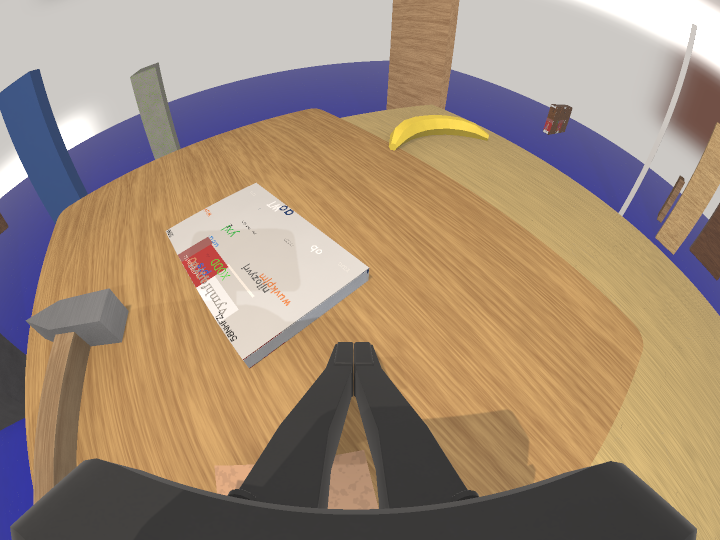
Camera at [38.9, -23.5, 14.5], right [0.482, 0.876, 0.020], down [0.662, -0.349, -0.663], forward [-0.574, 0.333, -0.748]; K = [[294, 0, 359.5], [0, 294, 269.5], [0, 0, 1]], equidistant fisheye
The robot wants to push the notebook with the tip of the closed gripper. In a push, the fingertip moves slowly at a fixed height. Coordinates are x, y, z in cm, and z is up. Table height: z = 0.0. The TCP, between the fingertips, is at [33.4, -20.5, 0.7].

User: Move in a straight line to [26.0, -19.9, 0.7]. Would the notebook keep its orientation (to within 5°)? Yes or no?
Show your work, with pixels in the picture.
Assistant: The push goes from [353, 357] to [309, 259].
In the picture, it goes mostly up.
The center of mass is at [250, 252].
The push's line passes right of the center of mass.
Pushing up, right of the center of mass, turns it counterclockwise.
Answer: No
